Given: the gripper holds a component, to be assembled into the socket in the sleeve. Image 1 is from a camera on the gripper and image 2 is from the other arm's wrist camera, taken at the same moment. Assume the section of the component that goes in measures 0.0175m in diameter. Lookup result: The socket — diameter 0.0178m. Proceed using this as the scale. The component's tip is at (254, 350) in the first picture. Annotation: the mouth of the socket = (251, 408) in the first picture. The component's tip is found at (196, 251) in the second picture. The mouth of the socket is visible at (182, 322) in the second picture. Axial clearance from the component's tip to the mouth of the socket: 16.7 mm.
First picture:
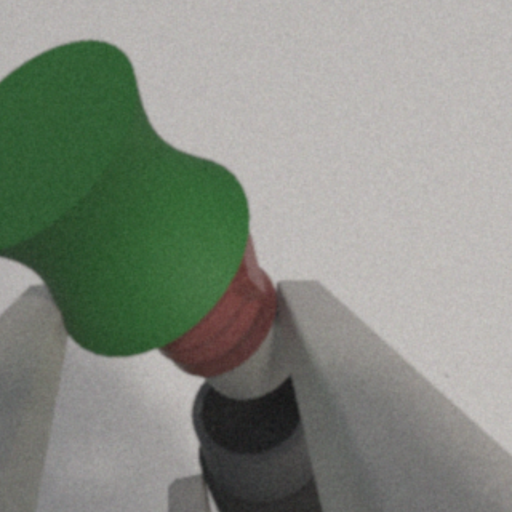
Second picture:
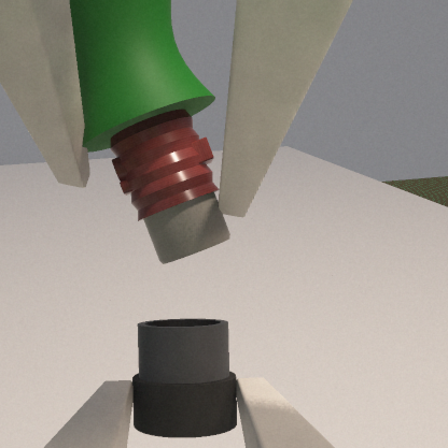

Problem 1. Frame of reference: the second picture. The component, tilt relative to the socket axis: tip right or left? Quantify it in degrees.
19° right
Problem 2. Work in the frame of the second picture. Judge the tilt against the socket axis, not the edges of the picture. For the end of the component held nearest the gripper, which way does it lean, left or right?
left
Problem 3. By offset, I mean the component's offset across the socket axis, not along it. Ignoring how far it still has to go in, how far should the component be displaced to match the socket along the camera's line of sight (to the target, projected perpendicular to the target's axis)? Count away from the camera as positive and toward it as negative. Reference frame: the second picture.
+0.9 mm
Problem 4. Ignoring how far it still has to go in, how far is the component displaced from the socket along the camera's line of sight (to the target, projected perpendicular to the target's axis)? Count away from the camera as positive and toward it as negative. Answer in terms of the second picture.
-0.9 mm
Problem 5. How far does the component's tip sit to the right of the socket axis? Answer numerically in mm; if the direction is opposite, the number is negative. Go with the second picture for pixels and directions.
3.5
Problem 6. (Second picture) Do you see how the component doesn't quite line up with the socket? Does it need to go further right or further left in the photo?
It needs to go further left.
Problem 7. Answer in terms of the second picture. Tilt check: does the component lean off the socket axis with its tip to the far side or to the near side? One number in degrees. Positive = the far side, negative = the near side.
3
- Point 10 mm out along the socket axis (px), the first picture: (240, 374)
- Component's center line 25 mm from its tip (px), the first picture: (171, 272)
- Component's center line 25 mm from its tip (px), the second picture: (157, 150)
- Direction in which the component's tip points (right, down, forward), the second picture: [0.36, 0.93, 0.05]
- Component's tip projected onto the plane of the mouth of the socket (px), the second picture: (197, 322)
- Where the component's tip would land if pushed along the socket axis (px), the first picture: (272, 408)
